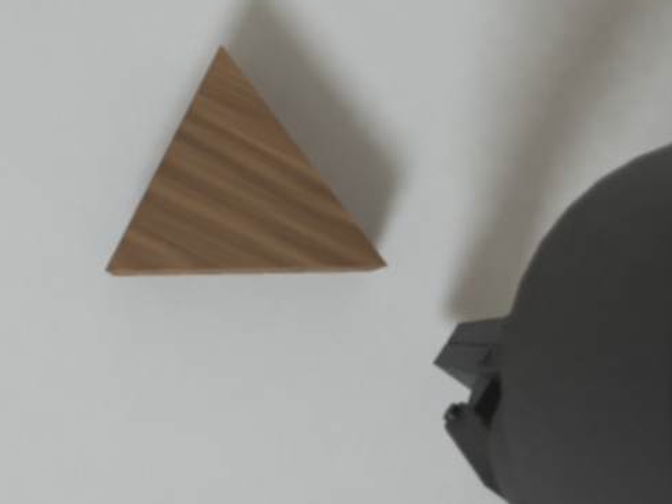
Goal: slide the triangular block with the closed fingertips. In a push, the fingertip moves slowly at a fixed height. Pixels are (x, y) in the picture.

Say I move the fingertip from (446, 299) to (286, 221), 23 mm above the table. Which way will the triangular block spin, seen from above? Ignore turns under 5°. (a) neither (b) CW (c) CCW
a
